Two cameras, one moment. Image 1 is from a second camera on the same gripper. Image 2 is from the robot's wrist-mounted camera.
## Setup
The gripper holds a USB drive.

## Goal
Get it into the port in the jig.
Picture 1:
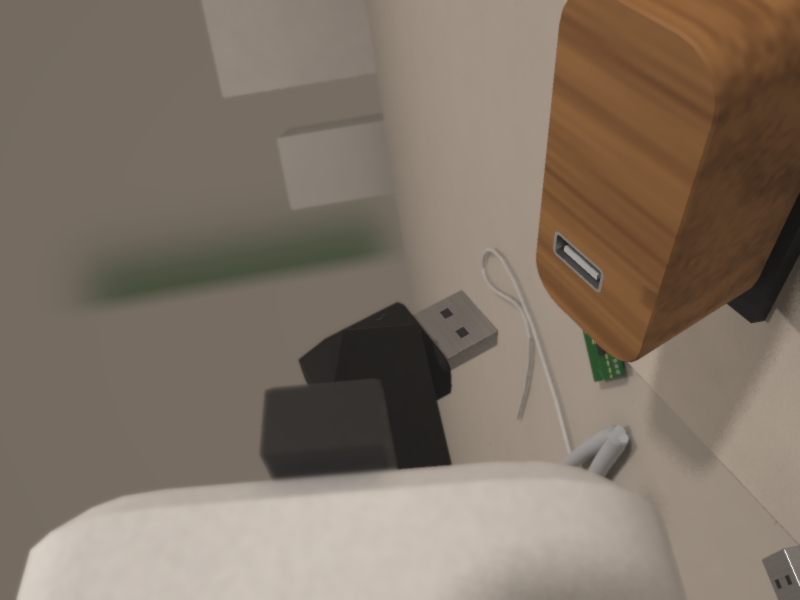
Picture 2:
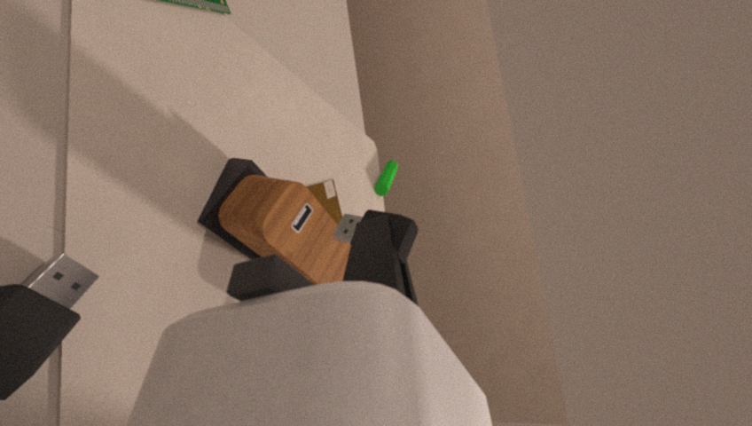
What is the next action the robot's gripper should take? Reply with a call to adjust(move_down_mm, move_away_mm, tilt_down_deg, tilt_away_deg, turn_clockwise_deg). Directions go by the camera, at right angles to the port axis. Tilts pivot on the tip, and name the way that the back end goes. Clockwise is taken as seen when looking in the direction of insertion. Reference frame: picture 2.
adjust(0.2, 0.0, 1, -1, 0)
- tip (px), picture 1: [480, 316]
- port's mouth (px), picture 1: [577, 261]
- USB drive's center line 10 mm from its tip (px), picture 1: [434, 340]
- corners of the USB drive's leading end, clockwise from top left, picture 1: [462, 288], [499, 330], [498, 345], [462, 303]
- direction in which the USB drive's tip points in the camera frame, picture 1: [0.86, -0.44, 0.26]
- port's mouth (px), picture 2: [302, 217]
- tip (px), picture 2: [340, 226]
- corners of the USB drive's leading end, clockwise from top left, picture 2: [344, 212], [348, 218], [336, 241], [331, 235]
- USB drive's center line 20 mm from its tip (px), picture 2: [378, 235]
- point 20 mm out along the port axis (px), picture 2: [334, 225]
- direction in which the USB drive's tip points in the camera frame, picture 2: [-0.86, -0.13, 0.50]
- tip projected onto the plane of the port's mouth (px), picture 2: [302, 217]
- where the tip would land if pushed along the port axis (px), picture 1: [577, 261]

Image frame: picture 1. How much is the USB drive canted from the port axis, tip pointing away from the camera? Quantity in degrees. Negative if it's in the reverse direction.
-0.8
